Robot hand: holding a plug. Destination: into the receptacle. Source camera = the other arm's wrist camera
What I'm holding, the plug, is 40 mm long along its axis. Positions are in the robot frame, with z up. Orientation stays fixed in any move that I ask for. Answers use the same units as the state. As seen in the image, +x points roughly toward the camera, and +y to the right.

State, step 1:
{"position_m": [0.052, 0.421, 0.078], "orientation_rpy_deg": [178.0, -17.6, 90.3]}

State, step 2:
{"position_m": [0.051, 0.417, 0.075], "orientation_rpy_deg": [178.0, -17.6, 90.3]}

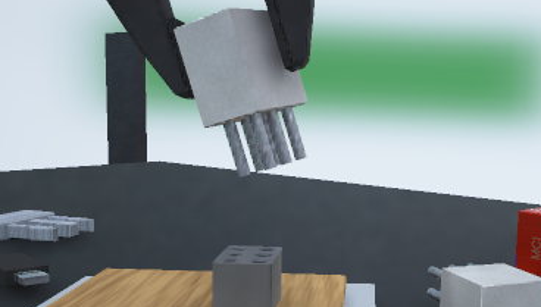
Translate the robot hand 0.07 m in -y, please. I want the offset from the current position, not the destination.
[0.000, -0.070, 0.000]
